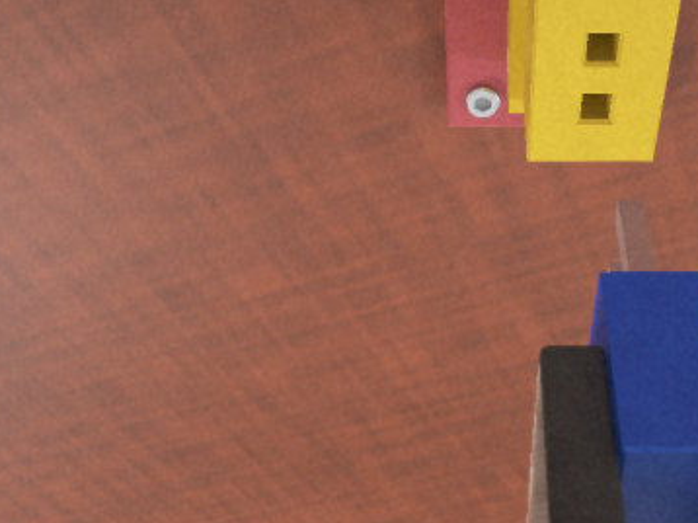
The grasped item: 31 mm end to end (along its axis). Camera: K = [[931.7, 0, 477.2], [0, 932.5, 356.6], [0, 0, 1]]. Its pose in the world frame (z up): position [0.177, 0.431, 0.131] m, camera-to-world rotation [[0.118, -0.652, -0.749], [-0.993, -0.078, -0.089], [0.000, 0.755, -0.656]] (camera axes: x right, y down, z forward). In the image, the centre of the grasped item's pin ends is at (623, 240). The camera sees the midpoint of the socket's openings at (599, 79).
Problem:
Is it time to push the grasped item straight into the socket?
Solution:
Yes. It's lined up and straight, so push it straight in.
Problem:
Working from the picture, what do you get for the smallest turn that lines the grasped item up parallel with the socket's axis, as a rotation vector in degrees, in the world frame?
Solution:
[0, 0, 0]
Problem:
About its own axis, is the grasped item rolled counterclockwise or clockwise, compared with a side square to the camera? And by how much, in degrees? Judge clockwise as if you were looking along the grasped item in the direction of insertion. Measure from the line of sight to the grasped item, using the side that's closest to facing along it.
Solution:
13 deg clockwise
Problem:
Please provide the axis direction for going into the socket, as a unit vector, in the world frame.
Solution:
[0.00, 0.00, -1.00]
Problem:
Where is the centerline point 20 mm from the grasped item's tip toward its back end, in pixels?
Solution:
(649, 398)
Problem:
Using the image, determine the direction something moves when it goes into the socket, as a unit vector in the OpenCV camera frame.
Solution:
[0.00, -0.75, 0.66]
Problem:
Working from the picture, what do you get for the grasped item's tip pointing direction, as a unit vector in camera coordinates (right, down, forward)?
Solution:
[-0.01, -0.75, 0.66]
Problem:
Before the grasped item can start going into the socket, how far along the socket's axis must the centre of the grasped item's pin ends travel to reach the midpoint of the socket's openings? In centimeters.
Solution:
2.85 cm
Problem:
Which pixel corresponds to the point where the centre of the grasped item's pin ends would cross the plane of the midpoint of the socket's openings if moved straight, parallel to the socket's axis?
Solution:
(599, 80)
